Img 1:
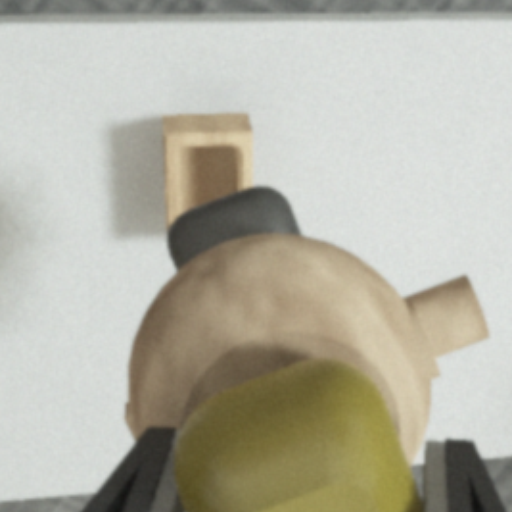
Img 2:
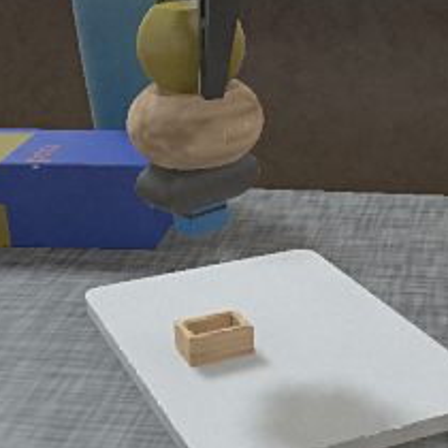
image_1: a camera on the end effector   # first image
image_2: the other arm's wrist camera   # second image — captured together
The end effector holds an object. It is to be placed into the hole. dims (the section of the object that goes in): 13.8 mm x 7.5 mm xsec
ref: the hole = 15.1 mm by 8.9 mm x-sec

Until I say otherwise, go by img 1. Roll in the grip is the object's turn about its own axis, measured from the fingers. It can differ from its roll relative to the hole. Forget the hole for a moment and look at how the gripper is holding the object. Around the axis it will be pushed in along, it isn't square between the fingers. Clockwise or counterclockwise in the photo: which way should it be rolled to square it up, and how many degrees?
clockwise, 20 degrees
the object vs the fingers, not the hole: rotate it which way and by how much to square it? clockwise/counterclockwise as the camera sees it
clockwise, 20°
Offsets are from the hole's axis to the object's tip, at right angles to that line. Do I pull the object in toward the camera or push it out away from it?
Pull it in toward the camera, 0.9 mm.
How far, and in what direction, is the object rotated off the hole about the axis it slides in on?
20 degrees counterclockwise
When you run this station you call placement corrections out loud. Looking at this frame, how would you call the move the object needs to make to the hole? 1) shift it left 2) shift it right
1
